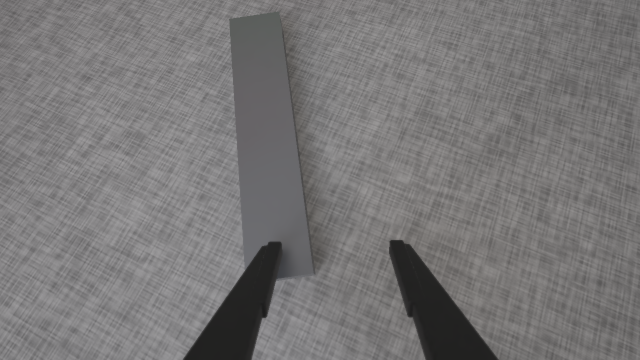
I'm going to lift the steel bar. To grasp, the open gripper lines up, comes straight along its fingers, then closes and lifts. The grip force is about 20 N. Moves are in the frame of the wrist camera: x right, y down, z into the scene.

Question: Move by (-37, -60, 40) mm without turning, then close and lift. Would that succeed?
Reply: Yes.

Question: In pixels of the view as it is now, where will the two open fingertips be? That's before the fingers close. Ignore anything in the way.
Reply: (228, 133) and (312, 131)

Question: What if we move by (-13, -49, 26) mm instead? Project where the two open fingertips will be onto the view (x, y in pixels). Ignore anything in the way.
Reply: (264, 149) and (355, 146)

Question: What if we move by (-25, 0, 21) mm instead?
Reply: (240, 239) and (333, 238)

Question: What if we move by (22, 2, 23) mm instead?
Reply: (327, 242) and (420, 241)

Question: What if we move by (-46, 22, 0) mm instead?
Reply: (184, 295) and (289, 294)

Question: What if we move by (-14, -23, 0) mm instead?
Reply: (252, 199) and (358, 198)
